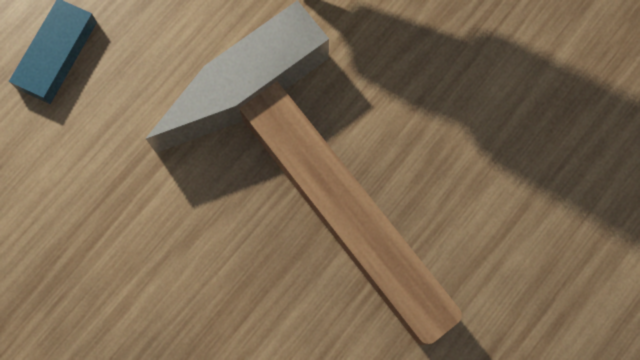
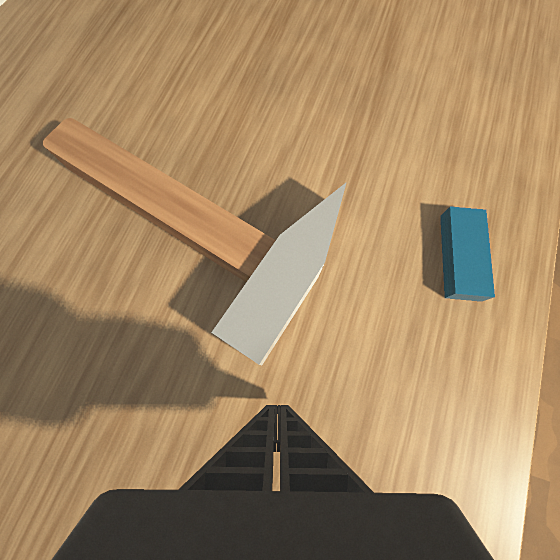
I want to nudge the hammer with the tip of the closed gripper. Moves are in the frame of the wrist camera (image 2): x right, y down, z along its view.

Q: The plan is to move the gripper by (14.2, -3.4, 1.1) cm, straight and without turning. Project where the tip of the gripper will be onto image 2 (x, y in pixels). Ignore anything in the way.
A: (528, 341)

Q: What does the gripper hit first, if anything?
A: Nothing

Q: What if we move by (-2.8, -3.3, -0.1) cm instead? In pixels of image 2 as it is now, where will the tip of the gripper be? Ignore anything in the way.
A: (224, 347)

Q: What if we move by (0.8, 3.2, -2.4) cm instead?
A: (294, 502)
